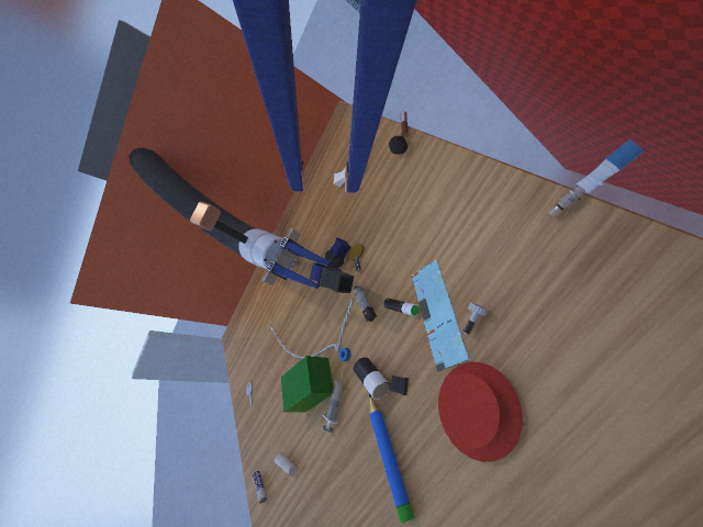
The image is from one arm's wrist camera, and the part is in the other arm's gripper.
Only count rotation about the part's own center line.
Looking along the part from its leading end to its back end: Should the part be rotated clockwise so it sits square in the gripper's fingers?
Yes
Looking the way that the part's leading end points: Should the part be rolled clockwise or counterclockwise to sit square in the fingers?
Counterclockwise
